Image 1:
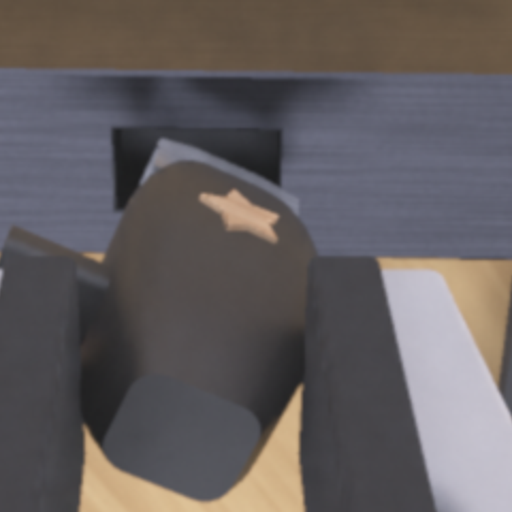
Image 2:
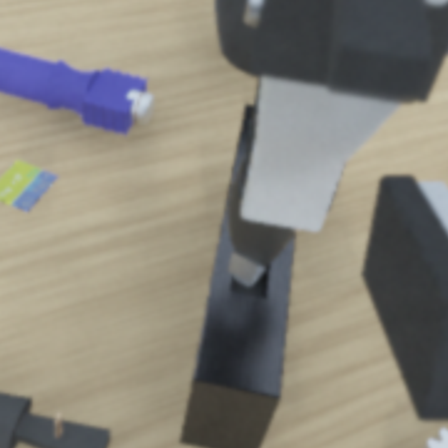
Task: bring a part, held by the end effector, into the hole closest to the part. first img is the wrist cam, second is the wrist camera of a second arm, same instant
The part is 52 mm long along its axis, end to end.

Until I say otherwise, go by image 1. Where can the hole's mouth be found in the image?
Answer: (196, 172)
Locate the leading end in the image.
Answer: (219, 176)
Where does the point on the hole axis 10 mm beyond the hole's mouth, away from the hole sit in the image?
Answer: (193, 212)
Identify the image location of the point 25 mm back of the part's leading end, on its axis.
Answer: (203, 281)
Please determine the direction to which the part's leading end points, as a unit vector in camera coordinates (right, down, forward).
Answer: [0.07, -0.52, 0.85]
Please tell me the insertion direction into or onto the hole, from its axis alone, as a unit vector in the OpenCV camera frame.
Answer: [0.03, -0.54, 0.84]
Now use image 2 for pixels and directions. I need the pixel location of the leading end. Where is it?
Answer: (250, 274)
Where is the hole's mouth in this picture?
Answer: (251, 269)
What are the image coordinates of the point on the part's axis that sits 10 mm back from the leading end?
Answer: (257, 250)
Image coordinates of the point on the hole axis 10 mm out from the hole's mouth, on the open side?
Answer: (258, 245)
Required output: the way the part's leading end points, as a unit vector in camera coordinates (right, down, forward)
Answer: [-0.11, 0.69, 0.72]
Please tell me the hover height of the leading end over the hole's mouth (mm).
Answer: 0.3 mm
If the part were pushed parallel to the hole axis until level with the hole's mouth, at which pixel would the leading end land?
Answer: (249, 275)
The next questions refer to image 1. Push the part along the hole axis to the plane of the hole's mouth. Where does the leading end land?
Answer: (219, 175)
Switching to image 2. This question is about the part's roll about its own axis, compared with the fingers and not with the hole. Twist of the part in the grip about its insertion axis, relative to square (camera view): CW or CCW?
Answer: CW
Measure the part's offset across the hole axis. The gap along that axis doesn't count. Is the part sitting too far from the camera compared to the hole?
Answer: No
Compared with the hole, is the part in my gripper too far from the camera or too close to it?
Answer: It's too close to the camera.
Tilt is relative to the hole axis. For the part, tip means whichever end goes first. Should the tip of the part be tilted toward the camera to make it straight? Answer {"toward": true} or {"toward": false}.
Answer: {"toward": false}
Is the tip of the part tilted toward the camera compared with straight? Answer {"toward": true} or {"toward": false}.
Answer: {"toward": true}
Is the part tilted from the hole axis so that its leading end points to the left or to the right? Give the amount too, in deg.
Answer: left, 1.0°
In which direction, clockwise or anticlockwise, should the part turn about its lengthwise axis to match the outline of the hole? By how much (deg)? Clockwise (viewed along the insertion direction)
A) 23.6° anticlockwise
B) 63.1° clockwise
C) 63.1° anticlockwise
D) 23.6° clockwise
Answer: A
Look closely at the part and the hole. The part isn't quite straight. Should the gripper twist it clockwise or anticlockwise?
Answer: anticlockwise
